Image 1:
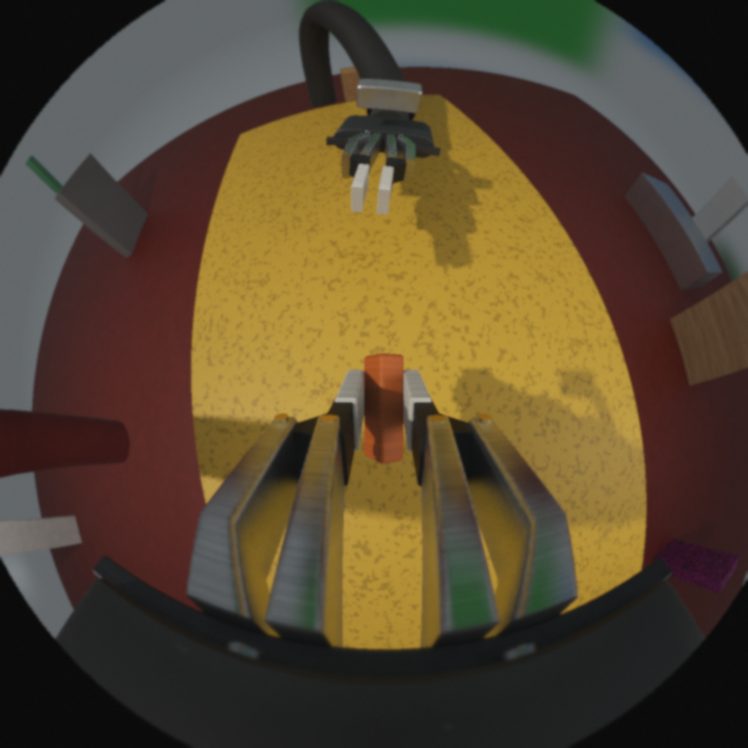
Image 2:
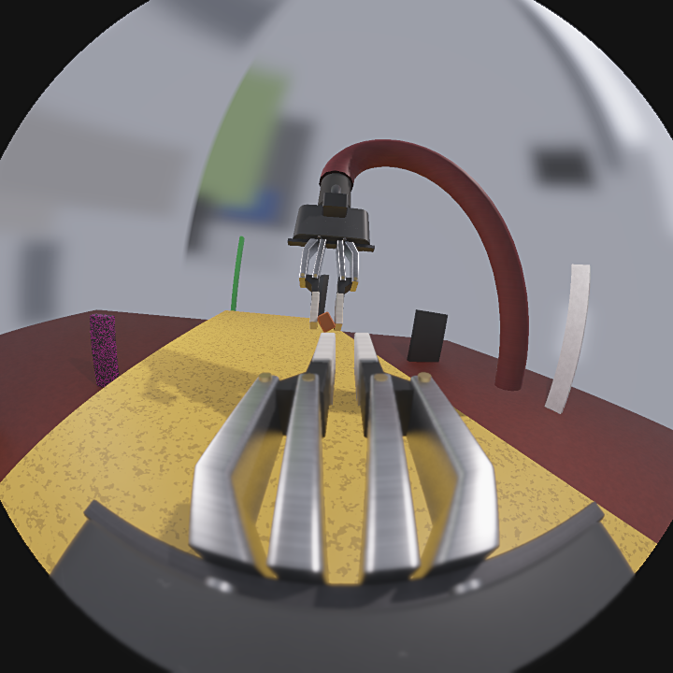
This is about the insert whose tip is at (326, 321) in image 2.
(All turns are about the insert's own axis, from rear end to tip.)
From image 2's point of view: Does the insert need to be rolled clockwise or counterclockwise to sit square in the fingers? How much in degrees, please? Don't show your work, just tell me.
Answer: clockwise, 31 deg
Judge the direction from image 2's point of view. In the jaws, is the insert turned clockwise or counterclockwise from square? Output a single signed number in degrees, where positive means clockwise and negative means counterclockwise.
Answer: -31
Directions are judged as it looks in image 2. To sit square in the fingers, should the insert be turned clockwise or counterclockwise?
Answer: clockwise
